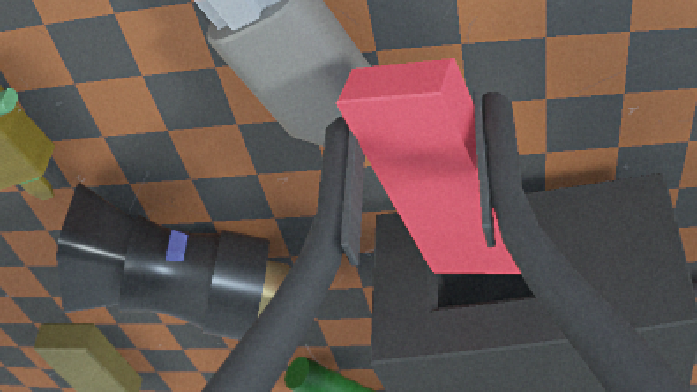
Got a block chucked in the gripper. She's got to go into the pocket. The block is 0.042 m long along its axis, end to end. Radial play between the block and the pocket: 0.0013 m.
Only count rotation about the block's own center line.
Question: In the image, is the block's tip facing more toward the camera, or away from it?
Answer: Away
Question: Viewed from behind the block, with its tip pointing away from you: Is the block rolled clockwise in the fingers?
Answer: Yes
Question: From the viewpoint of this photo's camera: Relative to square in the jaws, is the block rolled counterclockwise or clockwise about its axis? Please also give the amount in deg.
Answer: Clockwise, 15.0°
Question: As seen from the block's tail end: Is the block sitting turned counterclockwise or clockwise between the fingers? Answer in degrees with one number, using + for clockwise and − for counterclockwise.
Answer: 15.0
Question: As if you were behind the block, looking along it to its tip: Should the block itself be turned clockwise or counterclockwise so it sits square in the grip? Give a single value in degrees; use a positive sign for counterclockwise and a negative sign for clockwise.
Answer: 15.0
